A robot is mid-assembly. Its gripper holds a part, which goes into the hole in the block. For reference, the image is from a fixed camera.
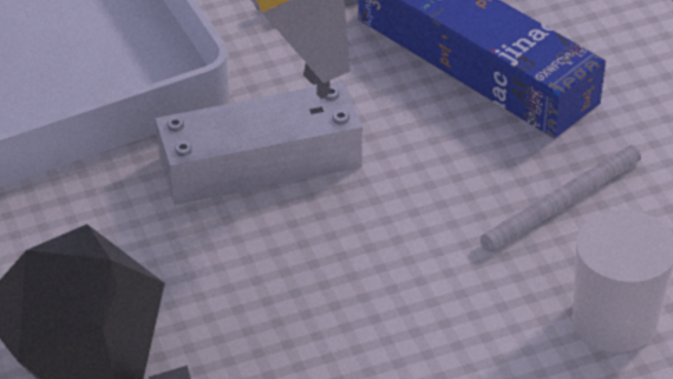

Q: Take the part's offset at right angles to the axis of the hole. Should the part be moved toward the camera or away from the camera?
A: away from the camera
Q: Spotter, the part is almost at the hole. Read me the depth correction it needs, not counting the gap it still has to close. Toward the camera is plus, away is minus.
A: -4.8 mm
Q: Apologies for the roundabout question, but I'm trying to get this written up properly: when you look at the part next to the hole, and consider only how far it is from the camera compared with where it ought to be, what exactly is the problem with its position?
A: It's too close to the camera
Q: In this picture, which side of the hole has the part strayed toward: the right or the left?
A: It has strayed toward the right.
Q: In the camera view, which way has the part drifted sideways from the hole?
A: To the right
